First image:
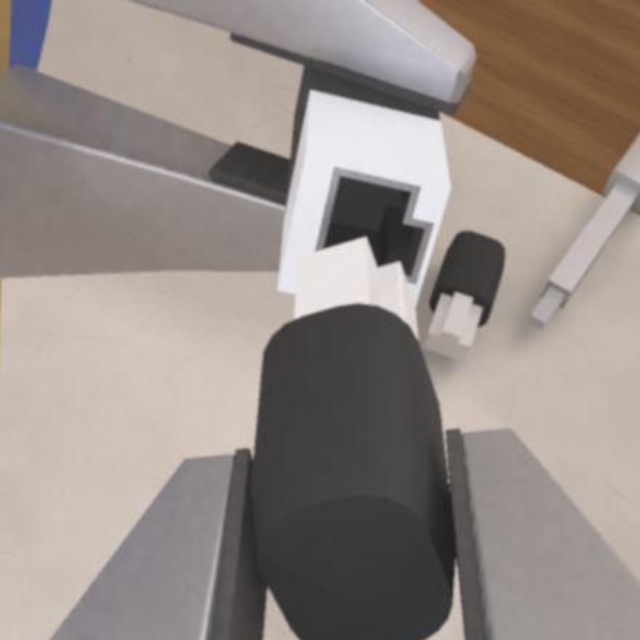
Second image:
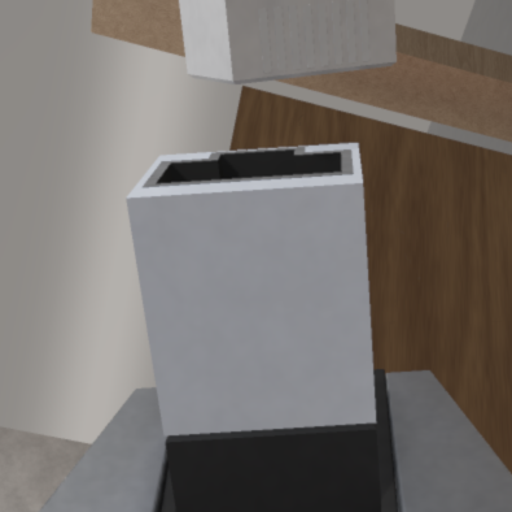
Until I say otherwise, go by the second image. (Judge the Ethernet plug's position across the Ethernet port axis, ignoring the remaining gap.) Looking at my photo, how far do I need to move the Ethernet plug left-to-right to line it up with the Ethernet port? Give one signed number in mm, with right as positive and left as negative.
-3 mm

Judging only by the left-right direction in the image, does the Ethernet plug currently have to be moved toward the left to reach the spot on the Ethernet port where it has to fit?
Yes

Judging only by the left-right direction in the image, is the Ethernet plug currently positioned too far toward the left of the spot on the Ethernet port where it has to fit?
No
